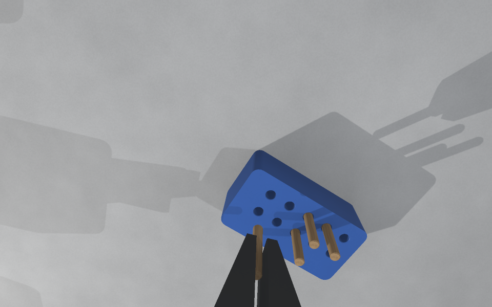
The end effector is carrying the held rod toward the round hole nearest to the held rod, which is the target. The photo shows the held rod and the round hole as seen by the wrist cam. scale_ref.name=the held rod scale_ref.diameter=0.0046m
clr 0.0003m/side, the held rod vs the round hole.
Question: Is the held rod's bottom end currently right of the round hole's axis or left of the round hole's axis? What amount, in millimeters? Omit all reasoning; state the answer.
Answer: 0.0 mm
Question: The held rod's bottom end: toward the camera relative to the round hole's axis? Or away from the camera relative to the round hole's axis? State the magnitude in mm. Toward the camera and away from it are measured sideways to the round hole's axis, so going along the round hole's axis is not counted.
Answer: 0.1 mm away
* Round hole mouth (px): (258, 211)
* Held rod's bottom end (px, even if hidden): (257, 228)
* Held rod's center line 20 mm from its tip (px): (256, 255)
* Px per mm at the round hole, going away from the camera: 1.7
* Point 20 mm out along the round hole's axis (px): (257, 234)
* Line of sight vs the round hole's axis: 30 deg
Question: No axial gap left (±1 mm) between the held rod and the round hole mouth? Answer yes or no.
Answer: No
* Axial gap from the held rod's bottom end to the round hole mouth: 15.2 mm
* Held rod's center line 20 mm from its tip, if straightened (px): (256, 255)
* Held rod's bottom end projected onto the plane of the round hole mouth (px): (258, 211)
